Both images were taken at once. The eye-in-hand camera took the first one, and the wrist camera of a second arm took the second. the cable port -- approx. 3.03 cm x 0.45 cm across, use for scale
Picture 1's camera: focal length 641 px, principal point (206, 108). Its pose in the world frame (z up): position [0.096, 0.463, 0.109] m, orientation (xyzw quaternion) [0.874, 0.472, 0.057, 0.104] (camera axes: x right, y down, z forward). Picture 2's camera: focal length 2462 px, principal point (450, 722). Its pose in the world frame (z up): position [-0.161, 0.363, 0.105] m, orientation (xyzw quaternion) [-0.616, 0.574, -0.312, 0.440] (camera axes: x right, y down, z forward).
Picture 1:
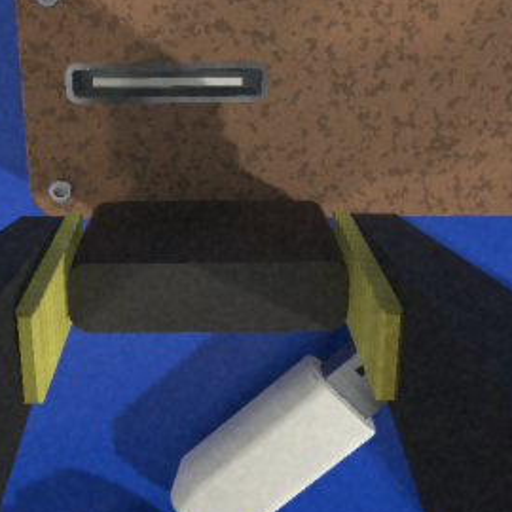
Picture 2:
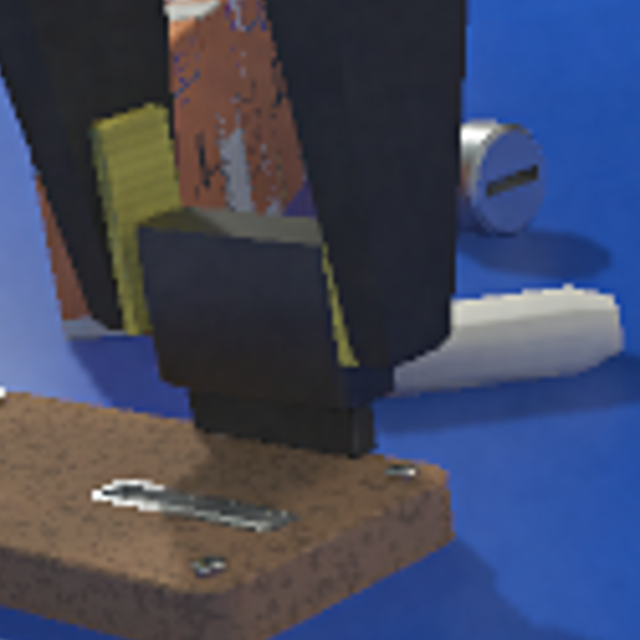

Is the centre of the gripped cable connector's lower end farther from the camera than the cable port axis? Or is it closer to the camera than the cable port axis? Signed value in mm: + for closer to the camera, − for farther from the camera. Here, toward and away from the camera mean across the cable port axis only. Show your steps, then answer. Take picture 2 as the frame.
Leading end at (283, 440), cable port at (193, 505)
Gap along the axis ≈ 0.1 mm
Pushed straight in, it lands at (283, 441)
Its miss has a component of 49.6 px farther from the camera
Scale that way ≈ 2.58 px/mm
Offset = 49.6 / 2.58 = 19.2 mm
So: -19.2
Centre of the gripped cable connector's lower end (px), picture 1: (207, 211)
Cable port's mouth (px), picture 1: (167, 82)
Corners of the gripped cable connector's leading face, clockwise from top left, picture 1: (117, 200), (297, 198), (297, 222), (118, 224)
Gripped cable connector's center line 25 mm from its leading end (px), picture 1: (208, 287)
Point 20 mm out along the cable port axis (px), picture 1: (158, 113)
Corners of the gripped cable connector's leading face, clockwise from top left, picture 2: (191, 430), (214, 420), (380, 449), (357, 460)
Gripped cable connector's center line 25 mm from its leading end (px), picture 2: (253, 246)
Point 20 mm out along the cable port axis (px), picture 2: (165, 344)
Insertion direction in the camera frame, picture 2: [0.12, 0.90, 0.42]
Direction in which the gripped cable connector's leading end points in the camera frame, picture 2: [0.12, 0.90, 0.42]
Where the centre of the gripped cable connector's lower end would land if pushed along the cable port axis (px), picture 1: (207, 211)
